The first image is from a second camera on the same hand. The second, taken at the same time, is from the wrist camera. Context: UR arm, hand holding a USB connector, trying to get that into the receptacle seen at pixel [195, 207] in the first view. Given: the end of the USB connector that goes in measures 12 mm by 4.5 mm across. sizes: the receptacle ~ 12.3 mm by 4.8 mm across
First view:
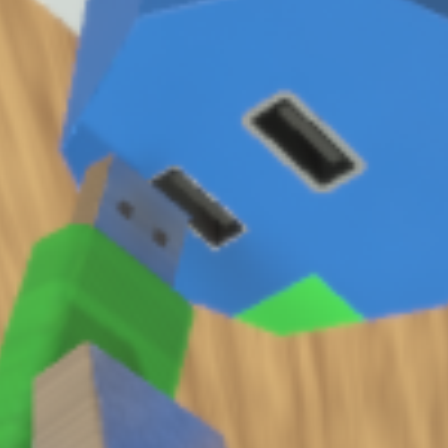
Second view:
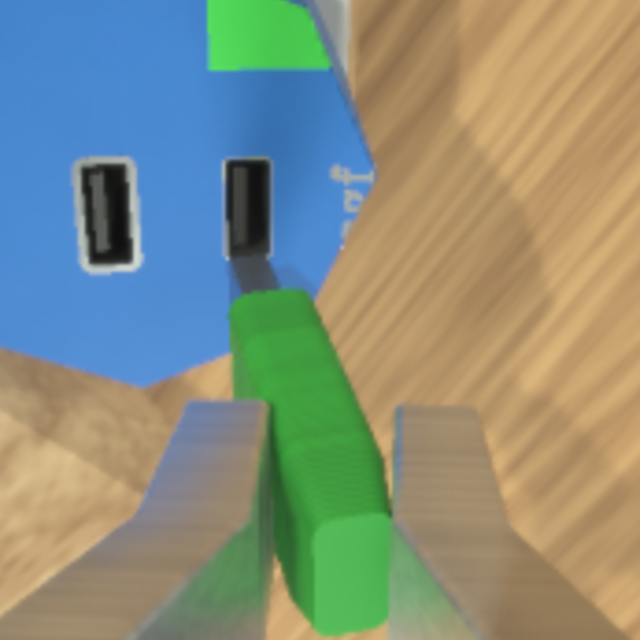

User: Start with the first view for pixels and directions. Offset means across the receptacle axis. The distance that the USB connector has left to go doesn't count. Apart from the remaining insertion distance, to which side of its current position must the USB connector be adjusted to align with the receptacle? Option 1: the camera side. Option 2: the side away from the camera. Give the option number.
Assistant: 2

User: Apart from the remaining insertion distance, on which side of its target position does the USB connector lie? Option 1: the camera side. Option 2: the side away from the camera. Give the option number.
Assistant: 1

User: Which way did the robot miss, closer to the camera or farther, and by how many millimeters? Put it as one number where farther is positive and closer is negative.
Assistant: -6 mm

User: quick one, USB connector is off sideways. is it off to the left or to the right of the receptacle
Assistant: to the left

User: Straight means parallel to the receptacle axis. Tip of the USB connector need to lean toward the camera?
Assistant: No

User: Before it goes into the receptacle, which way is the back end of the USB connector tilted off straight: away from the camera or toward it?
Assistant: The back end is tilted 6° away from the camera.

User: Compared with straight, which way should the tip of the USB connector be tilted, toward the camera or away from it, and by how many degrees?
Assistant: Away from the camera, 6°

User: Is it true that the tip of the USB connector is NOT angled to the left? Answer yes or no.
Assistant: yes
